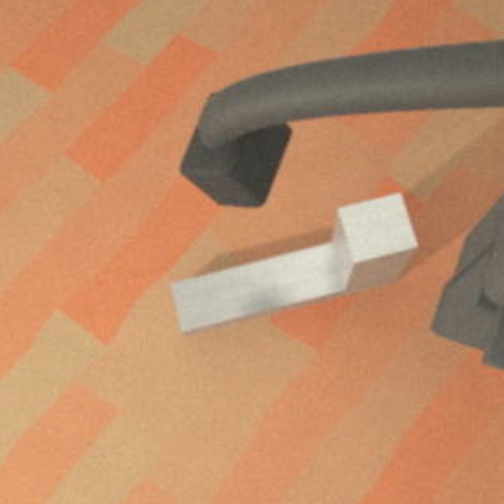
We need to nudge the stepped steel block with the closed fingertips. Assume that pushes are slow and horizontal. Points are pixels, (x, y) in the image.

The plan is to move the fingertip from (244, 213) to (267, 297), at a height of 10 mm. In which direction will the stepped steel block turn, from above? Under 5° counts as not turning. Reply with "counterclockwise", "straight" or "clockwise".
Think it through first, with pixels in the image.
In the image, it goes mostly down.
The center of mass is at (322, 266). Projected to the push's height, it's at (321, 272).
The push's line passes left of the center of mass.
Pushing down, left of the center of mass, turns it counterclockwise.
Answer: counterclockwise
